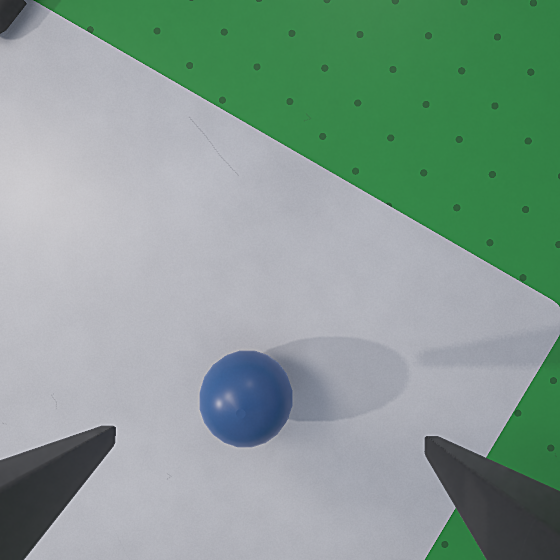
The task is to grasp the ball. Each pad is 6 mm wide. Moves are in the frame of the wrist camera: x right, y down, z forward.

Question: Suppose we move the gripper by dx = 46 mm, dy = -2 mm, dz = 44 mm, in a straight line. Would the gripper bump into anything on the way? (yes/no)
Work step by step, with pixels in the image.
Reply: Path of the gripper's tip: (268, 439) to (375, 394)
Height above the table: 71 mm to 26 mm
After 43 mm, a finger hits the ball at (221, 408).
Answer: yes

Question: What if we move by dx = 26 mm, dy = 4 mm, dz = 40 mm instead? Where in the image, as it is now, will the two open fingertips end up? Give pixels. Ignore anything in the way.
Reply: (212, 407) and (450, 414)

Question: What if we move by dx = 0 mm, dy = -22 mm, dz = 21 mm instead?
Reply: (138, 357) and (404, 365)
